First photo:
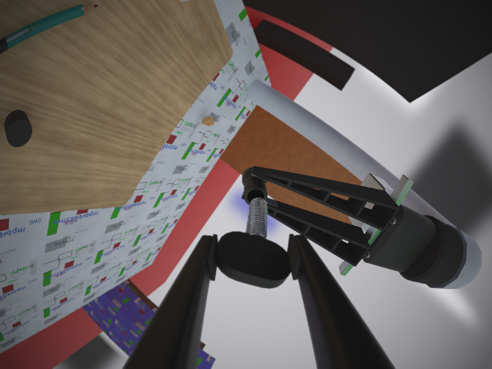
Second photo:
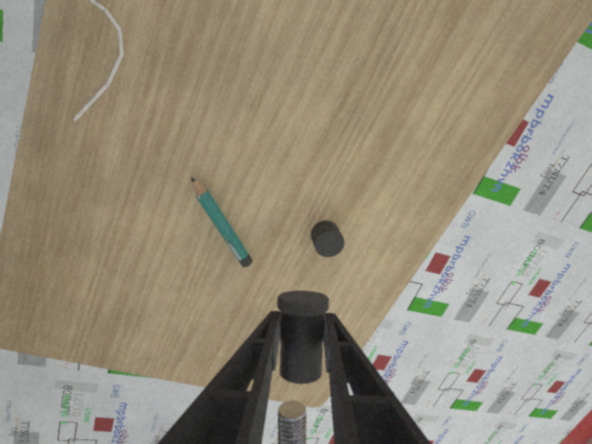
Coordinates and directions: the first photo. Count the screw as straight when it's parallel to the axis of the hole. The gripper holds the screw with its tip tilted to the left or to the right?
The tip is tilted to the right.
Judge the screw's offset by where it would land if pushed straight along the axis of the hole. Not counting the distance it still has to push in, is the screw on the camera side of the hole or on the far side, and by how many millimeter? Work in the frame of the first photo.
On the camera side, 2.1 mm.
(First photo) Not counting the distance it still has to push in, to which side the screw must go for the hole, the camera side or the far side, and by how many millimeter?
To the far side, 2.1 mm.
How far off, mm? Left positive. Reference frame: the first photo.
-1.2 mm
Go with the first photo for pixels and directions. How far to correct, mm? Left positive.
1.2 mm
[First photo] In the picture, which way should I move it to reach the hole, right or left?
left
